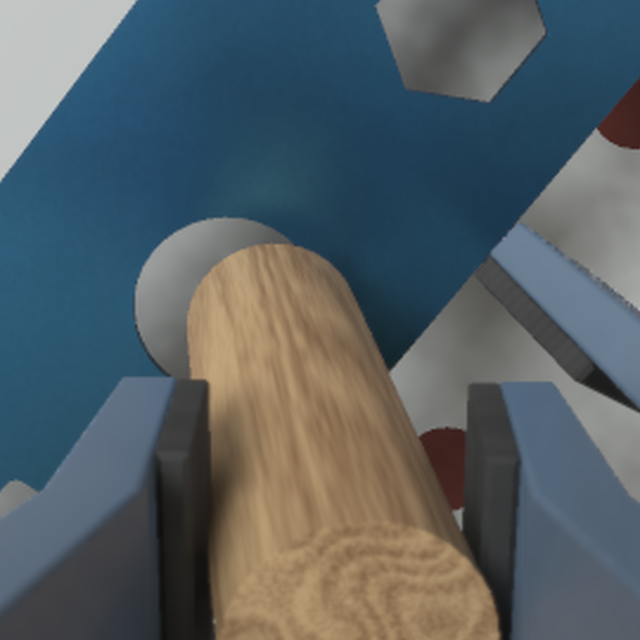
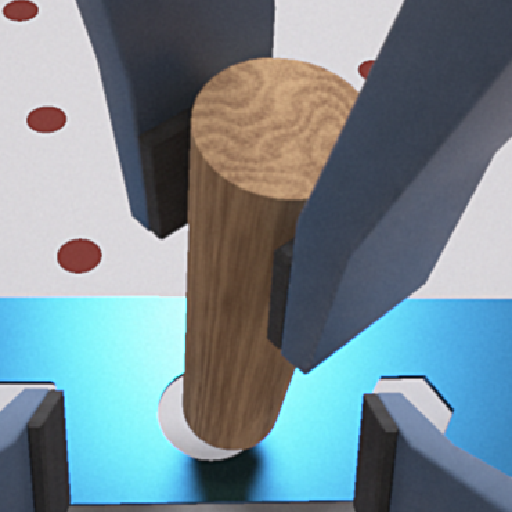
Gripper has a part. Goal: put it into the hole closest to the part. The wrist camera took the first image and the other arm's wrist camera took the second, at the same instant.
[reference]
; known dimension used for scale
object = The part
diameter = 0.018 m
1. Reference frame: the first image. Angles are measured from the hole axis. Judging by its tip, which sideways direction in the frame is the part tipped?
Left

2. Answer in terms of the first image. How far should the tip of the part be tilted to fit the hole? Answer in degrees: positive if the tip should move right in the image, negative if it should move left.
+4°

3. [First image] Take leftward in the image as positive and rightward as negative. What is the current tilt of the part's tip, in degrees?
4°

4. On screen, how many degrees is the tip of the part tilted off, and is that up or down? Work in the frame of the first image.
2°, up

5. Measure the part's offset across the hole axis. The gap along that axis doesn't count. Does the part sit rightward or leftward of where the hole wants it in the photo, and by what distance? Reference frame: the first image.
Rightward, 4.8 mm

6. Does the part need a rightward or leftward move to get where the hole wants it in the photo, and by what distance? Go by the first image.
Leftward, 4.8 mm
